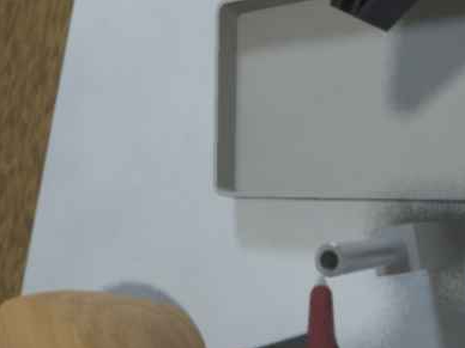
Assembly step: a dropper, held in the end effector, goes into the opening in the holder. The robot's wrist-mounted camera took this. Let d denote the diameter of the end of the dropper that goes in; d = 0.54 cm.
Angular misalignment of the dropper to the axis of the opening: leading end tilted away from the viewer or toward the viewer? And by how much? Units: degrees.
27 degrees away
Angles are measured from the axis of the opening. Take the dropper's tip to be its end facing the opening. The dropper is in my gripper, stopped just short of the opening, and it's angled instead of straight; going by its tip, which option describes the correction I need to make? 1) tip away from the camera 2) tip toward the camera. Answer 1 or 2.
2
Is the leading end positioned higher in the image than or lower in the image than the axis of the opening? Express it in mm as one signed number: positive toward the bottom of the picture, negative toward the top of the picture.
3.6
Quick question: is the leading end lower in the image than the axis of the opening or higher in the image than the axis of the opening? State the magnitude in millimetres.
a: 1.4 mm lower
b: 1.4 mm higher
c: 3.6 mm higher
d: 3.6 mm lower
d
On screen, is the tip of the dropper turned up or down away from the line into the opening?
up
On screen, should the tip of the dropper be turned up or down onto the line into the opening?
down
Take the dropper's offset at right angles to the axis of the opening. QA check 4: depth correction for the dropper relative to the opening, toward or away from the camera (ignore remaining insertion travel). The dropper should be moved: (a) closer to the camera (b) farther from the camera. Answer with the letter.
a
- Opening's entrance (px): (328,260)
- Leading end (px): (321,274)
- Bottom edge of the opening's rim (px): (330,270)
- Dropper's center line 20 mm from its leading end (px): (321,295)
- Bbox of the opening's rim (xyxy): [319, 249, 338, 271]
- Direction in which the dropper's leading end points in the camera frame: [0.00, -0.21, 0.98]
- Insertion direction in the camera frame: [0.49, -0.04, 0.87]
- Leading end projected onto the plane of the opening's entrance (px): (321,274)
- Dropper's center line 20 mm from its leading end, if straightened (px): (282,282)
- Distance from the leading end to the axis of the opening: 4.7 mm
